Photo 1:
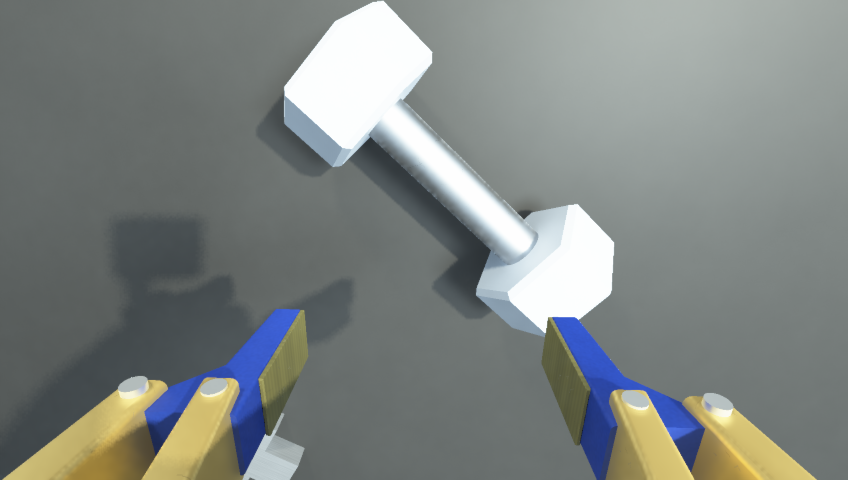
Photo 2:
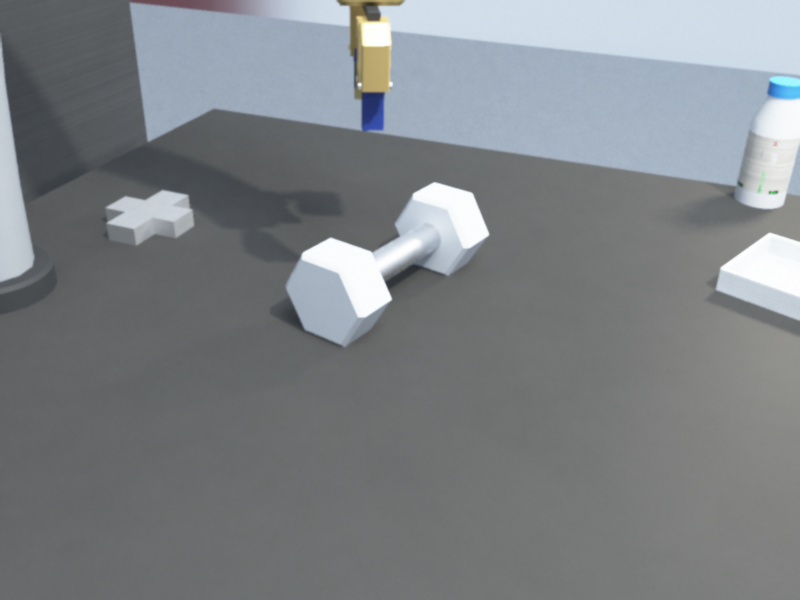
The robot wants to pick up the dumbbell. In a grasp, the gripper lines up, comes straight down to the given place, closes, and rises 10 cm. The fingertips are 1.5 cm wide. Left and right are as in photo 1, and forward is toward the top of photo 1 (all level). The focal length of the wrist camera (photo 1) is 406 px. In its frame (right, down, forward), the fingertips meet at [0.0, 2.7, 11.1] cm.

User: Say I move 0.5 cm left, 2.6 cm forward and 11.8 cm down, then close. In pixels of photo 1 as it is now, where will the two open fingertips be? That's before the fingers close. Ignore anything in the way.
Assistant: [357, 167] and [480, 170]

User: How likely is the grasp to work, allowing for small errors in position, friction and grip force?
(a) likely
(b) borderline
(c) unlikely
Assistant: c

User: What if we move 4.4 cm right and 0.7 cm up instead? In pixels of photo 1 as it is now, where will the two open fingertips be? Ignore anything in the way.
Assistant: [467, 350] and [723, 357]

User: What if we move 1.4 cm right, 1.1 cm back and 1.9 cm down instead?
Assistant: [369, 329] and [569, 335]
